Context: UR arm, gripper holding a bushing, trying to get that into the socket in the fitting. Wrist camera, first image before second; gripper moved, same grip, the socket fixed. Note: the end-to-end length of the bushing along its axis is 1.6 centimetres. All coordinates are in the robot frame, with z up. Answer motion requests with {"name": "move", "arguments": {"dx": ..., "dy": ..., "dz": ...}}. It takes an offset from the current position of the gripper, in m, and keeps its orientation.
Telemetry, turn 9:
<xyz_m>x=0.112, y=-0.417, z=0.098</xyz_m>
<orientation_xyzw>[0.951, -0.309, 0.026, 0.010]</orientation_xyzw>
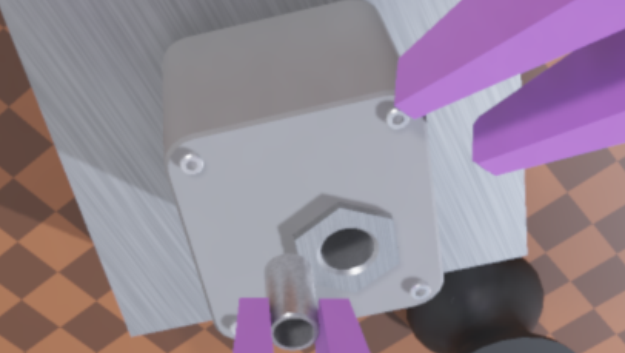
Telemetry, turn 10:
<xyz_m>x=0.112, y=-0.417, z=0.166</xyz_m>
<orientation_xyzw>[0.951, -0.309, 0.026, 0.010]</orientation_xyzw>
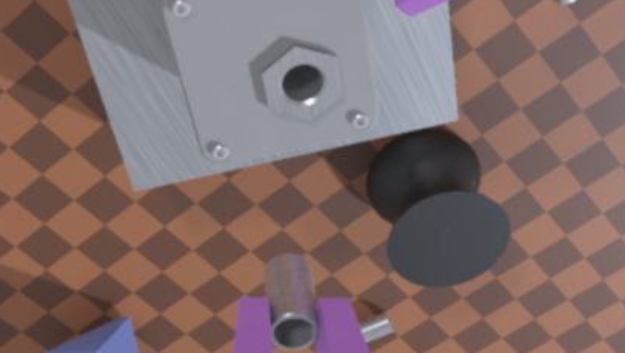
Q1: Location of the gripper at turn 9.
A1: x=0.112, y=-0.417, z=0.098
